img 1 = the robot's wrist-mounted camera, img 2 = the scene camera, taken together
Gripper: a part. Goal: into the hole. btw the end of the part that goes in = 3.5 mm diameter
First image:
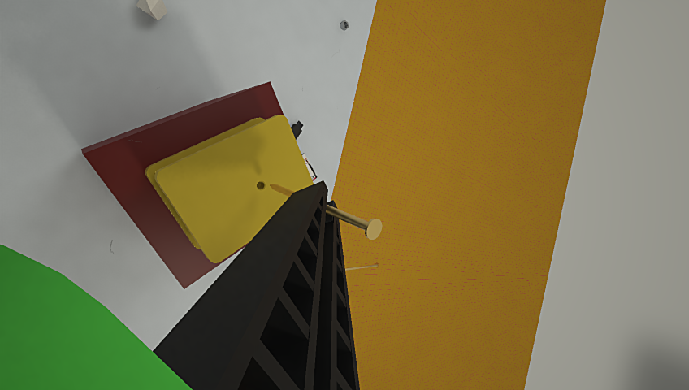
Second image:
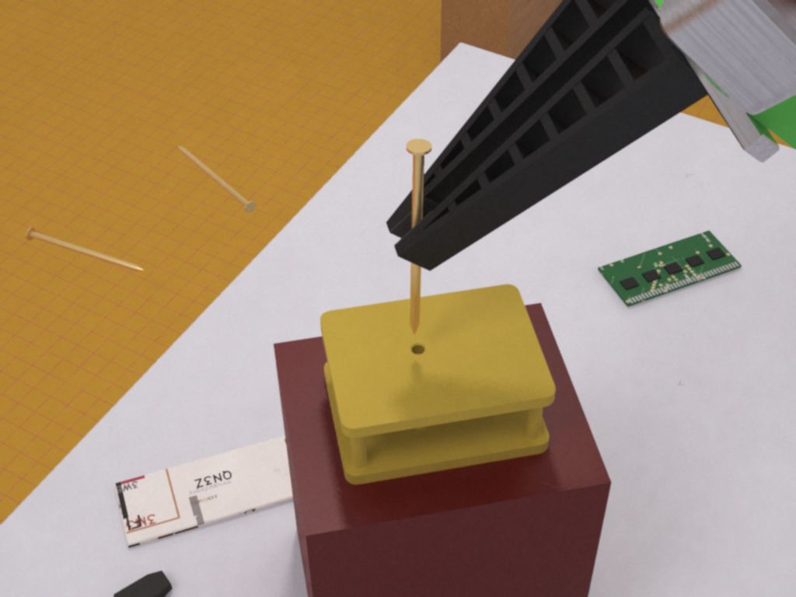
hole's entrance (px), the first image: (261, 185)
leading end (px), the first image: (270, 184)
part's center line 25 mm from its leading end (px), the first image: (295, 195)
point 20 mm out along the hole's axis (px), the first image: (279, 189)
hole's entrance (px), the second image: (418, 348)
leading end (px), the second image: (414, 334)
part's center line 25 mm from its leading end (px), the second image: (415, 277)
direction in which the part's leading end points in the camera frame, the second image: [-0.01, 0.76, 0.64]
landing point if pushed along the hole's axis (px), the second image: (414, 350)
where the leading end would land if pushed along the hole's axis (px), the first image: (262, 183)
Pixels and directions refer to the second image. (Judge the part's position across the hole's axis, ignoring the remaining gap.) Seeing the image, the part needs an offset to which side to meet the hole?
The right
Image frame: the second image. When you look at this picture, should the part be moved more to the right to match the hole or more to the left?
right
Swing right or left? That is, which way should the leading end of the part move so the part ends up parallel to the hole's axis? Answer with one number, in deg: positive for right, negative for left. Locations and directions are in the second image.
+1
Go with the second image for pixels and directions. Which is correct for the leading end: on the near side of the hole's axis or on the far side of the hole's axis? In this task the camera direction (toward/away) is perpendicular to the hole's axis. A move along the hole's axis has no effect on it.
near side
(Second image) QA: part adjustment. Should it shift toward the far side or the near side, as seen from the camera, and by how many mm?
Far side, 0.9 mm
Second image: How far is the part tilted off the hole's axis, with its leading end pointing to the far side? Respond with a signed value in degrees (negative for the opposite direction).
-6
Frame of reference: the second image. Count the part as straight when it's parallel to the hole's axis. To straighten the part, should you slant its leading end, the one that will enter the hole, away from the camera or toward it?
away
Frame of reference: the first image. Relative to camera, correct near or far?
Near
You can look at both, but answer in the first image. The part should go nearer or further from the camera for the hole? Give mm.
Nearer, 0.7 mm.
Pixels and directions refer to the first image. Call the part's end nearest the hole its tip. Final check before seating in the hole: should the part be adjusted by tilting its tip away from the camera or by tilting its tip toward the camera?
It should be adjusted by tilting its tip 2° away from the camera.
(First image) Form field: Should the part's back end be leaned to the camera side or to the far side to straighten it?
The back end should be leaned 2° to the camera side.
